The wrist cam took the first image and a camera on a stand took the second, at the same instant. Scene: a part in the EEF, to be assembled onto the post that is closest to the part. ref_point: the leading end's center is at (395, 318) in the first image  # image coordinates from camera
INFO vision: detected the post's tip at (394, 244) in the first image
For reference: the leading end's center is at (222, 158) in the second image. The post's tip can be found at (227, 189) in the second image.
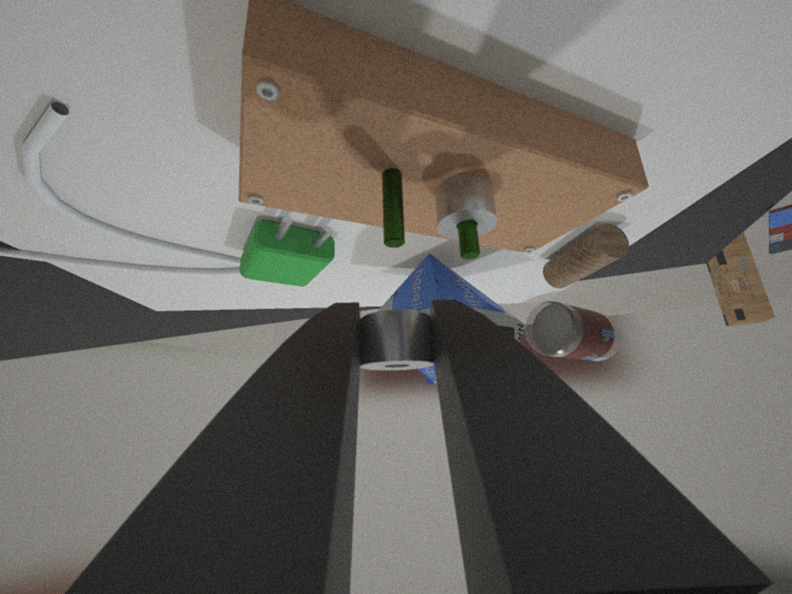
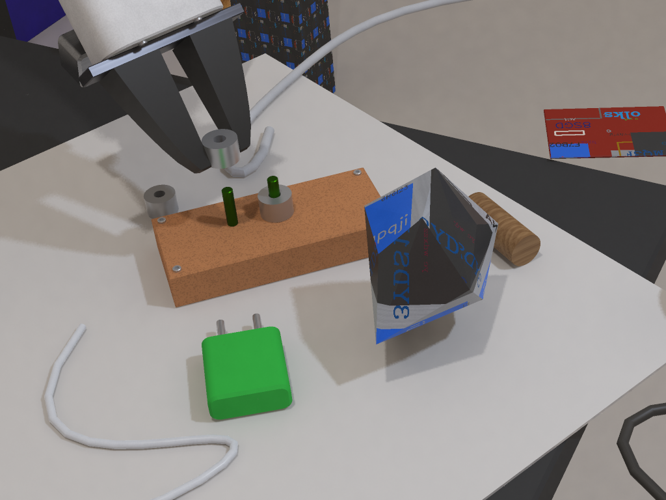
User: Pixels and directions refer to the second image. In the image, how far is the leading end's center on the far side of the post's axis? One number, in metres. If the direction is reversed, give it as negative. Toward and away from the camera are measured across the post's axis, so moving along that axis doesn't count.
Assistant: -0.0019

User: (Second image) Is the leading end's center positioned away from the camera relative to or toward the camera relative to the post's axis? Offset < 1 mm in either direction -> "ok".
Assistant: toward
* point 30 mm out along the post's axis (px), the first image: (398, 348)
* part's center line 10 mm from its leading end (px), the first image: (396, 355)
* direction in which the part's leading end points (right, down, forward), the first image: [-0.03, -0.95, 0.30]
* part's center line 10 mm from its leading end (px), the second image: (220, 143)
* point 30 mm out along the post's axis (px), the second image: (219, 143)
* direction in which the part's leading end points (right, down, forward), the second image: [0.08, 0.78, 0.63]
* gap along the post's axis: 0.0215 m
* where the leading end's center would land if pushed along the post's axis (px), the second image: (228, 191)
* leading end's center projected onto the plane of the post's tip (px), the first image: (392, 246)
